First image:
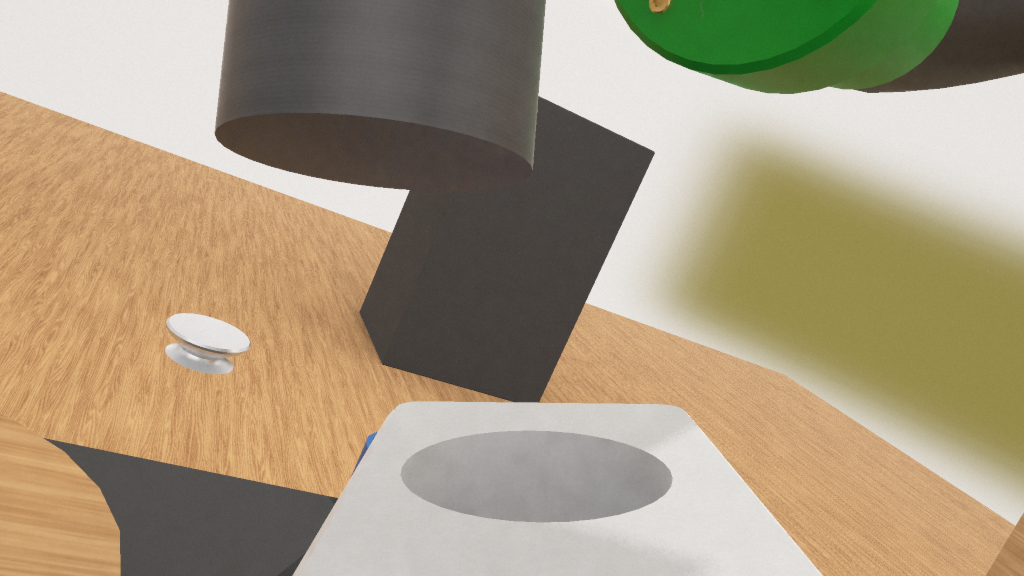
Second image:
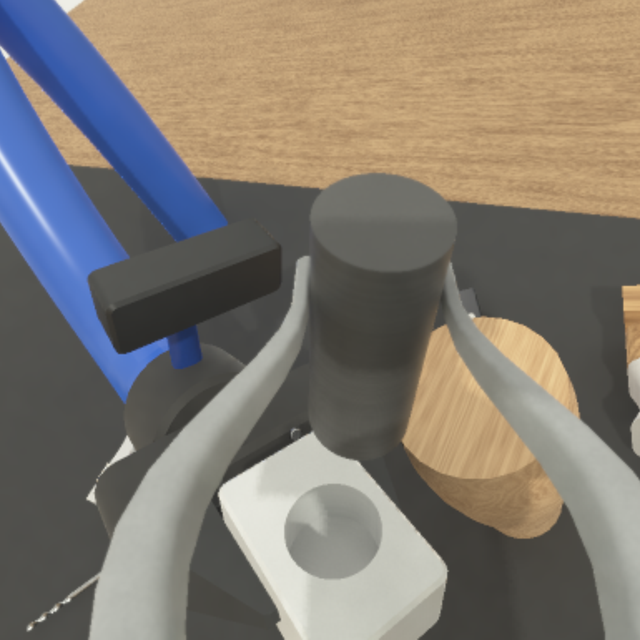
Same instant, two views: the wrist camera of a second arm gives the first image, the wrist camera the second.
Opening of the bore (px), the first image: (535, 468)
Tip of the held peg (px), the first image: (378, 159)
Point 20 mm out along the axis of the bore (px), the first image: (538, 289)
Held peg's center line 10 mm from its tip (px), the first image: (388, 57)
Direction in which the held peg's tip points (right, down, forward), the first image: [-0.08, 0.99, -0.07]
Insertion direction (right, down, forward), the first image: [-0.01, 0.99, 0.11]
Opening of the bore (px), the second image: (333, 528)
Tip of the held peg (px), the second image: (358, 411)
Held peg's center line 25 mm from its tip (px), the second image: (365, 363)
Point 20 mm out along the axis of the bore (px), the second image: (332, 489)
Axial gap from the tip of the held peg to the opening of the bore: 33.3 mm
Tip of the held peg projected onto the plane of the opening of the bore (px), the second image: (357, 479)
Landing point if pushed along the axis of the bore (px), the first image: (380, 495)
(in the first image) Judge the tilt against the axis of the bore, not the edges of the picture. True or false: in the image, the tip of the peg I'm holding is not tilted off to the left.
False
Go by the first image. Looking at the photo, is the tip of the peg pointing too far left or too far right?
It's pointing too far left.
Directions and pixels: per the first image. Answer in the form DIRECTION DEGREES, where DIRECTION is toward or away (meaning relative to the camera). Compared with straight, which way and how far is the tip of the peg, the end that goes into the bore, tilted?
toward 10
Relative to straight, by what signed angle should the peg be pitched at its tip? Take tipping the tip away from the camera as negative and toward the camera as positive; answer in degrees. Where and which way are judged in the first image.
-10°
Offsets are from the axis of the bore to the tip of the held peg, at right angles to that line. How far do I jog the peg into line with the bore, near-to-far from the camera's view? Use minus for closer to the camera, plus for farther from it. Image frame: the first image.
+7.7 mm
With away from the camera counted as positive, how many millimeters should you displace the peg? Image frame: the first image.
7.7 mm
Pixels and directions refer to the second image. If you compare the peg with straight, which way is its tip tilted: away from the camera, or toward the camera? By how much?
Away from the camera, 10 degrees
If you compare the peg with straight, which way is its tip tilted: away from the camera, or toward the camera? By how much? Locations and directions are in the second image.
Away from the camera, 10 degrees
